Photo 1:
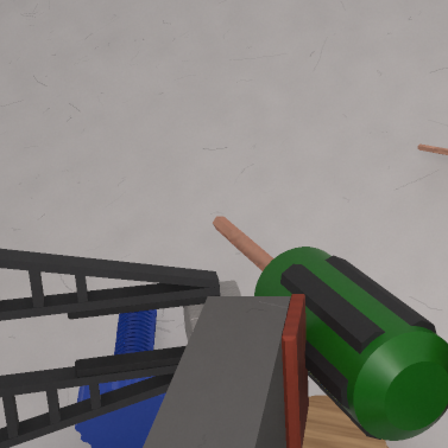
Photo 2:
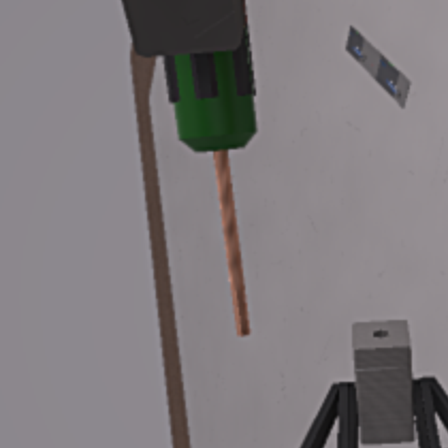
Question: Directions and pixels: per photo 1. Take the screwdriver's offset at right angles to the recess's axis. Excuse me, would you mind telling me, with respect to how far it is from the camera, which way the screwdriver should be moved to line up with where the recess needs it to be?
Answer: Farther from the camera
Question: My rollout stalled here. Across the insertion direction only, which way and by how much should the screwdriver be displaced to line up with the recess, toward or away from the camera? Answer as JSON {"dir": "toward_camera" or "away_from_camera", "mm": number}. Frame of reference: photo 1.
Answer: {"dir": "away_from_camera", "mm": 28}
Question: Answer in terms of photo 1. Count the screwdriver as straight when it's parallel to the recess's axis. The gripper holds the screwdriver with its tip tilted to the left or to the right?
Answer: The tip is tilted to the left.
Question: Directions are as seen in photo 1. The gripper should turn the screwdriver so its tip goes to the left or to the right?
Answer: So the tip goes to the right.
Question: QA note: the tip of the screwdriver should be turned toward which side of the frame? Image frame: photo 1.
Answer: Right
